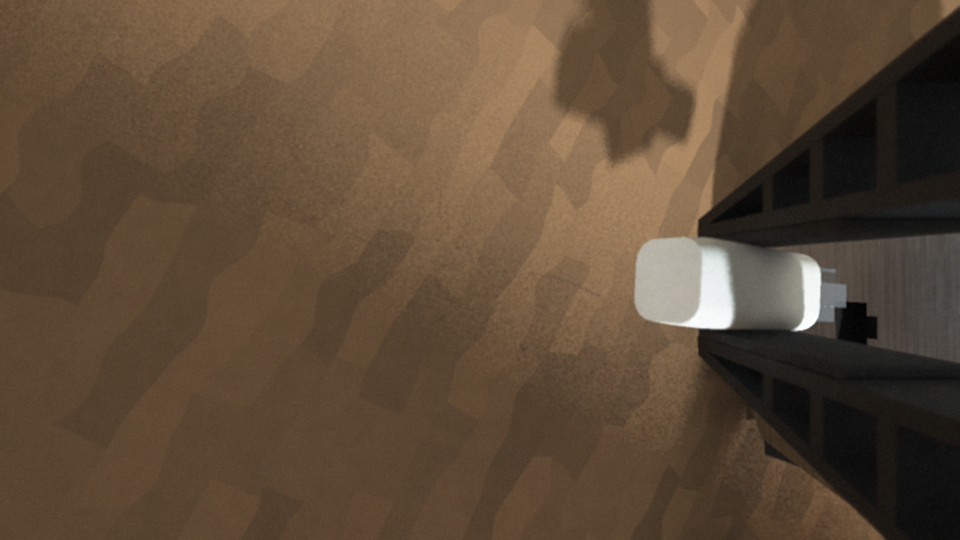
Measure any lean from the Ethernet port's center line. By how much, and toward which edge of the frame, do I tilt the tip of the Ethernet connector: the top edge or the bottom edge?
5° toward the top edge

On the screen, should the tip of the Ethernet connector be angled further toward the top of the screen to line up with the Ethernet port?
Yes

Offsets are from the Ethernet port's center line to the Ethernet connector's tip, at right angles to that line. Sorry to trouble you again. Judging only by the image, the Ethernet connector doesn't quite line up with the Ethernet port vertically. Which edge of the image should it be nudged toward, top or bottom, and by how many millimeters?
Bottom, 8.1 mm

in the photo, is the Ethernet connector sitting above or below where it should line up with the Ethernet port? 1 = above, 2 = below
1

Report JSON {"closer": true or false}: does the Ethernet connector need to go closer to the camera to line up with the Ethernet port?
{"closer": false}

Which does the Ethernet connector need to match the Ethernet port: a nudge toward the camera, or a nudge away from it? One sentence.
It needs a nudge away from the camera.

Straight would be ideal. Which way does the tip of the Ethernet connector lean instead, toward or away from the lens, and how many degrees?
Away from the lens, 6°

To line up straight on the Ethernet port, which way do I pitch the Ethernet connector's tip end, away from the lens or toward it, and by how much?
Toward the lens, 6°
